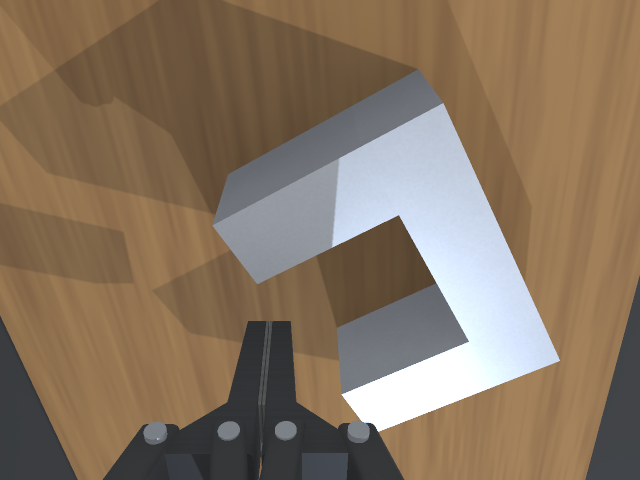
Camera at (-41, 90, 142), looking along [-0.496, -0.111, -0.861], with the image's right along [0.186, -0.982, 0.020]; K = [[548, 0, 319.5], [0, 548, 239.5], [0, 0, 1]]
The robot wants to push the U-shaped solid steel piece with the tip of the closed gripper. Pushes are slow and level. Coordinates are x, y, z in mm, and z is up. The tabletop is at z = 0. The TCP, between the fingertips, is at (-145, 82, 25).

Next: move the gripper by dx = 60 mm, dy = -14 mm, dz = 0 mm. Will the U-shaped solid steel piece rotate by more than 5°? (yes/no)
yes

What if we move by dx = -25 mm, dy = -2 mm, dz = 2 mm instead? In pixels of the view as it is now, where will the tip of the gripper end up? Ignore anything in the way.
(264, 416)

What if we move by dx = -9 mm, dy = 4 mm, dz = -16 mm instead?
(256, 330)

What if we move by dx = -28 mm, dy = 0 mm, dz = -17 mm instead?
(261, 376)
